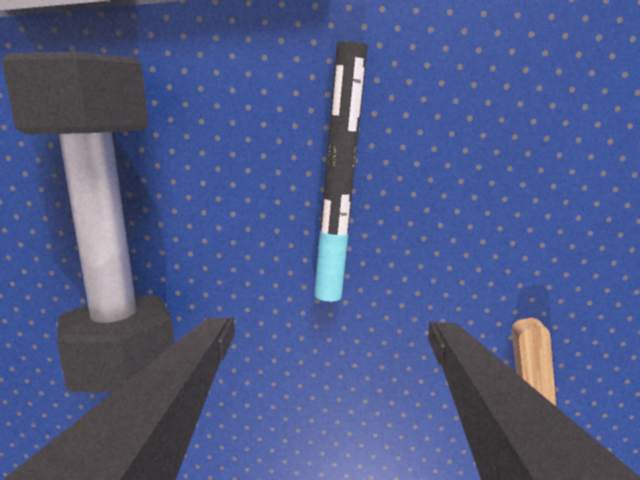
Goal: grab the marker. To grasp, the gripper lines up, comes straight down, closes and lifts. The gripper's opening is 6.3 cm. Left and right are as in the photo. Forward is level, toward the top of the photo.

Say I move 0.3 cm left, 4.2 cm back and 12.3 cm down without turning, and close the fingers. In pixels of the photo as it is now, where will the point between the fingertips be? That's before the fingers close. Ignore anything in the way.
(327, 297)

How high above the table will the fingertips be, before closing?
0.2 cm

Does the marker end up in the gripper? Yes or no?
No
